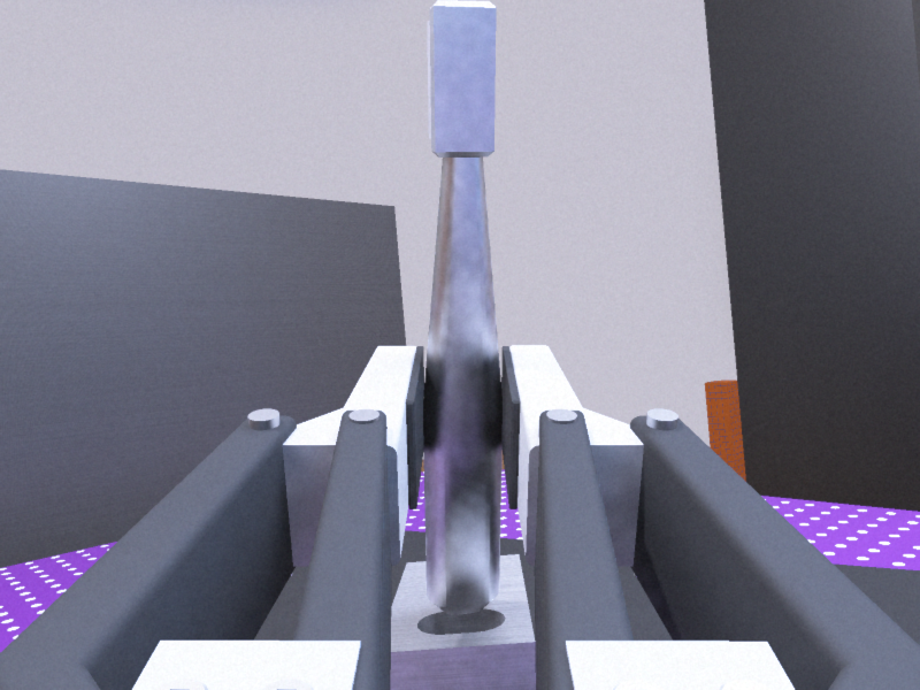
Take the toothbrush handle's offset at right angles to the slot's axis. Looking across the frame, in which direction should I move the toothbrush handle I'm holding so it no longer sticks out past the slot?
To the left.
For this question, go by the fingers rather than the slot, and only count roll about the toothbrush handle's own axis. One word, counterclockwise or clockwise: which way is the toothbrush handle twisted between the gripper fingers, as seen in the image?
counterclockwise
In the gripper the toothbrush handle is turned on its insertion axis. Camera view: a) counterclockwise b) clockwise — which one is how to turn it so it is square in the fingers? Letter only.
b
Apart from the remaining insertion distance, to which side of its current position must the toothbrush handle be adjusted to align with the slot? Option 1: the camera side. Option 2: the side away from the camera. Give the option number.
1
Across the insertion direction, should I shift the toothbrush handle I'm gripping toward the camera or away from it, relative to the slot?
I should shift it toward the camera.
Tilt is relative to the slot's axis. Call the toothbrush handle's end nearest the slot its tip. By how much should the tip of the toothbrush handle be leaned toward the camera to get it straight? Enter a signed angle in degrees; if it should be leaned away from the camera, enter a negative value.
19°
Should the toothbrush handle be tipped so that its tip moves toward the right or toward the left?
Its tip should move toward the right.
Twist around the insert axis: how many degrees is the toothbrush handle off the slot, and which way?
13°, counterclockwise
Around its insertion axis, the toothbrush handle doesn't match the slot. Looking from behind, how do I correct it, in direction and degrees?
Clockwise by 13°
